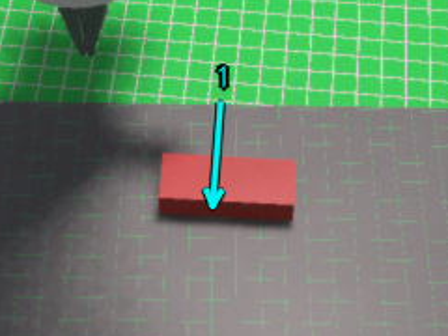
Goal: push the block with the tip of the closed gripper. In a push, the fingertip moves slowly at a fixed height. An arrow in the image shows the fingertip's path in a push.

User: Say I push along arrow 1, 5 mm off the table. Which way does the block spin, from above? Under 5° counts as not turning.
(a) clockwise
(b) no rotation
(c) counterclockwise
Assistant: c
